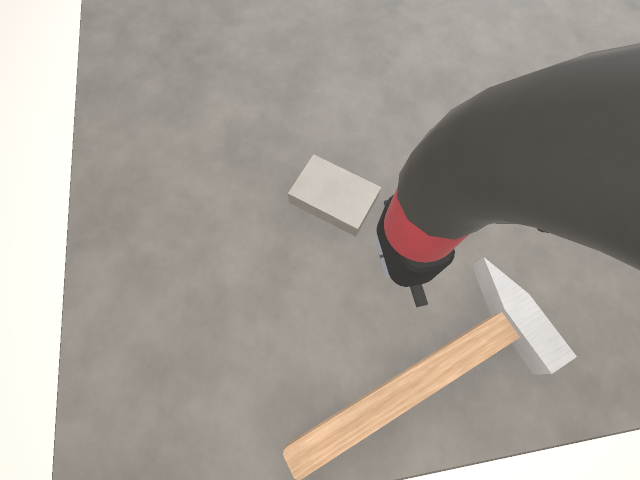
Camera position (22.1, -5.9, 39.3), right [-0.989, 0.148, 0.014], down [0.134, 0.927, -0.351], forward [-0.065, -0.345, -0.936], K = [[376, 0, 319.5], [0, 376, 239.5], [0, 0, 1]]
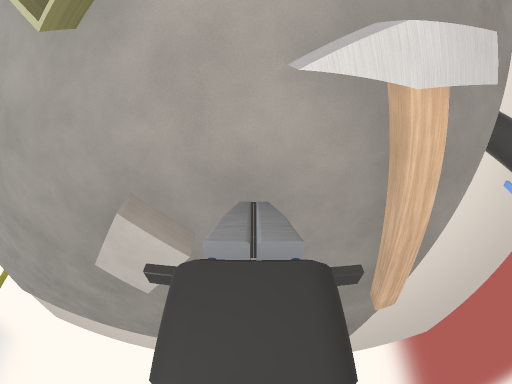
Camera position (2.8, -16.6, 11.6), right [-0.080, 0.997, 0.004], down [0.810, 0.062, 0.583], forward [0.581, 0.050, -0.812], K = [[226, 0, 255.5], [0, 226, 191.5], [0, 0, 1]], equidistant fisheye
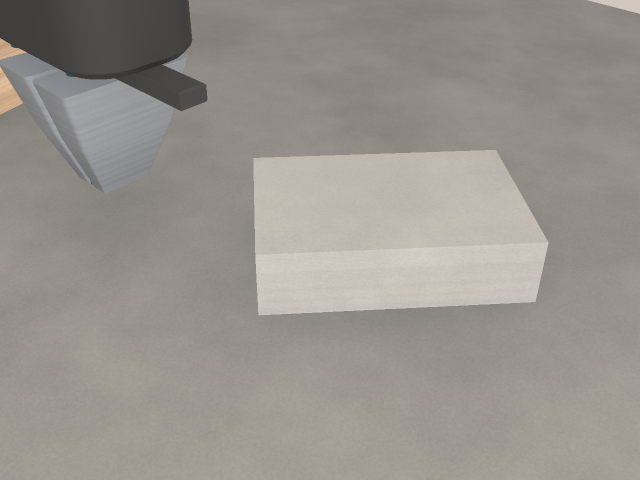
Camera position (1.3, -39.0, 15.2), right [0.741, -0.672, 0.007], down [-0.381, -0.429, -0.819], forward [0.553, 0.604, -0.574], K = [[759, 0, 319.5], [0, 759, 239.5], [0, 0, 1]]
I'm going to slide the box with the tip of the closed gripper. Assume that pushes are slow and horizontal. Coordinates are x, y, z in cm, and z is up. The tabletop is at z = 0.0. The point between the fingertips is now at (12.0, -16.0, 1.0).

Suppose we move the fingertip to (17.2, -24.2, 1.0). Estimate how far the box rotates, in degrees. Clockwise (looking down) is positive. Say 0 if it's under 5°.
22
